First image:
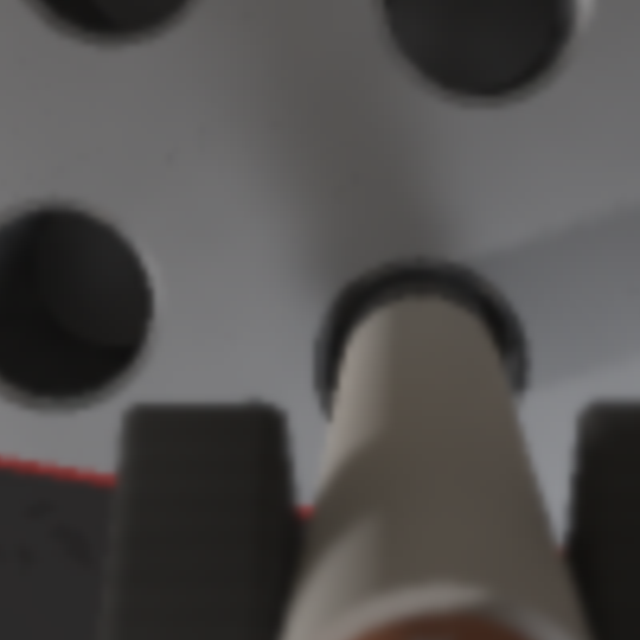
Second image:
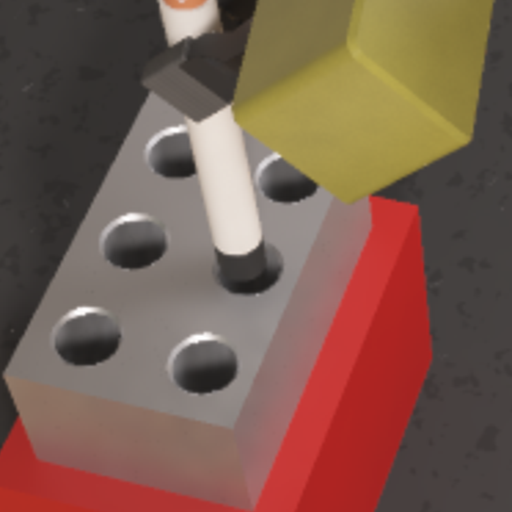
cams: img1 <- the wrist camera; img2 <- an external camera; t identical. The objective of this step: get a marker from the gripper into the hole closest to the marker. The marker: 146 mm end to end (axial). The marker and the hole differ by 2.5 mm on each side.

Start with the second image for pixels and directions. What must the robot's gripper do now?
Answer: It's lined up and straight, so slide it straight in.
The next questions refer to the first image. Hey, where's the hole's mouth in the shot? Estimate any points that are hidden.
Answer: (420, 365)
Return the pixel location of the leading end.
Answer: (420, 353)
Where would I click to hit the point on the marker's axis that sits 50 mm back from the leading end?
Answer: (425, 445)
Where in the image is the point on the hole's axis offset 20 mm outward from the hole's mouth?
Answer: (421, 397)
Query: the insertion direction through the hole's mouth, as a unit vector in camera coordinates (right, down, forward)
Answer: [0.00, -0.08, 1.00]
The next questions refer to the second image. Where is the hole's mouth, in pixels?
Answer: (248, 267)
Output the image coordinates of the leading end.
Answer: (243, 264)
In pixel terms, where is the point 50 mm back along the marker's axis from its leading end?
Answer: (221, 162)
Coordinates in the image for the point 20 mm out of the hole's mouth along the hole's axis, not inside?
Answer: (240, 228)
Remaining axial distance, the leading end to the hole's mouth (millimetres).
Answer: 1.5 mm
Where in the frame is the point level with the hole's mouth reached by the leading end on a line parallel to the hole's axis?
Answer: (243, 267)
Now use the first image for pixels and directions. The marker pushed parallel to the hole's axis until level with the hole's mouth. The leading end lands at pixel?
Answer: (420, 351)
